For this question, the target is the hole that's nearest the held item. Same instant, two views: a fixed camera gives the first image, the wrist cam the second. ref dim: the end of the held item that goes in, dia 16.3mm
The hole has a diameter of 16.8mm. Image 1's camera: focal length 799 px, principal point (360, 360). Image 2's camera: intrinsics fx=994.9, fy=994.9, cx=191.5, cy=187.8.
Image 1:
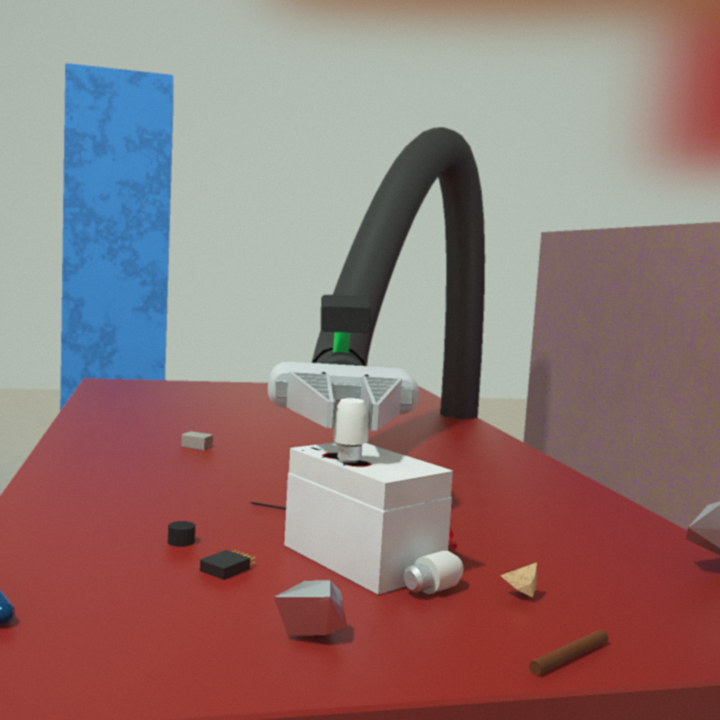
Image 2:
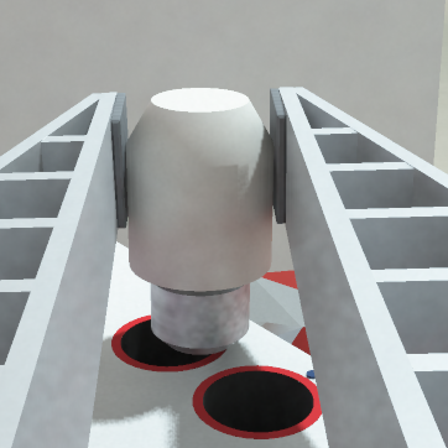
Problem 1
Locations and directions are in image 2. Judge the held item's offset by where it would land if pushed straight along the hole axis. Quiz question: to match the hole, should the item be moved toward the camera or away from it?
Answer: Away from it
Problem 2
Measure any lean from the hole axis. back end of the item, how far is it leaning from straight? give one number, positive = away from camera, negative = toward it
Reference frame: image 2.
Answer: +2°
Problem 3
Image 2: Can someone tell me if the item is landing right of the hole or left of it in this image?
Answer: It's landing right of it.
